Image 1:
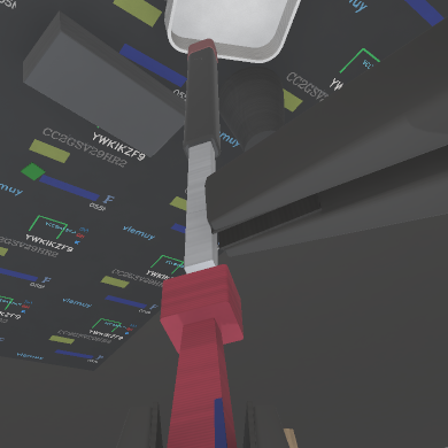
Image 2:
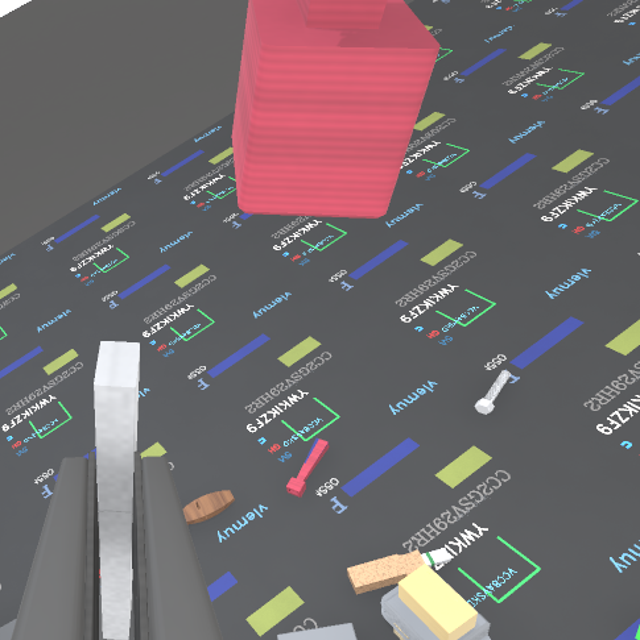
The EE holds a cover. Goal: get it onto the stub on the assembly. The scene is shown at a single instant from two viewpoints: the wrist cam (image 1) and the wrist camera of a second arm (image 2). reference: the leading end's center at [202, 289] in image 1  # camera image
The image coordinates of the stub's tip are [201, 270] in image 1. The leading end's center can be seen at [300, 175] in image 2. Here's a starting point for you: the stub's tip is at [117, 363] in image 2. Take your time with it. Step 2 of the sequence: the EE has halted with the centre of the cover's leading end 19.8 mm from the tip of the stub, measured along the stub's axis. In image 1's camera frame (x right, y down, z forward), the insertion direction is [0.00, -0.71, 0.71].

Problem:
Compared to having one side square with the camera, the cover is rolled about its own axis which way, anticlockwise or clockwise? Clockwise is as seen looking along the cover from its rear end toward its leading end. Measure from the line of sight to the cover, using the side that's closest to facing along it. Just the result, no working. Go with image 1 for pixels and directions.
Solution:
Anticlockwise

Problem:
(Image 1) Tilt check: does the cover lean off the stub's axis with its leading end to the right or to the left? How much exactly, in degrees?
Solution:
0°

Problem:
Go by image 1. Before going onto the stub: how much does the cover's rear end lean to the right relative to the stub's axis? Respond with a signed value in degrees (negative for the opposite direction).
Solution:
0

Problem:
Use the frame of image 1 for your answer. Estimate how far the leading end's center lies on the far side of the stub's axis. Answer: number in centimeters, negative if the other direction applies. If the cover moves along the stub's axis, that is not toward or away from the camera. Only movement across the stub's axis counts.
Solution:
-1.21

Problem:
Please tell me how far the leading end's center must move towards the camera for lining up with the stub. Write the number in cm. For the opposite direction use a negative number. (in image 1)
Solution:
-1.21
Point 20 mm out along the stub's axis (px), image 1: [200, 345]
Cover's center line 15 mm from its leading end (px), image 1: [202, 363]
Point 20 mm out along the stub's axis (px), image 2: [117, 135]
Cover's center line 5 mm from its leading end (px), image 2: [319, 87]
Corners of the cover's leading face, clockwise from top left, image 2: [230, 137], [354, 140], [386, 221], [237, 216]
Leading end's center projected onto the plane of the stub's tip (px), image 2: [251, 405]
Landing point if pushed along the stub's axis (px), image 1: [202, 217]

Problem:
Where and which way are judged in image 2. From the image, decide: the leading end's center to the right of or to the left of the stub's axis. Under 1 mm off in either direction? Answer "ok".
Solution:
Right

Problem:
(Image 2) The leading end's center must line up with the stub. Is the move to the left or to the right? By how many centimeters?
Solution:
1.15 cm left

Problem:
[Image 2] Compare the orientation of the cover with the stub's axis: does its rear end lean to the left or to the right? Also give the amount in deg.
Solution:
0°
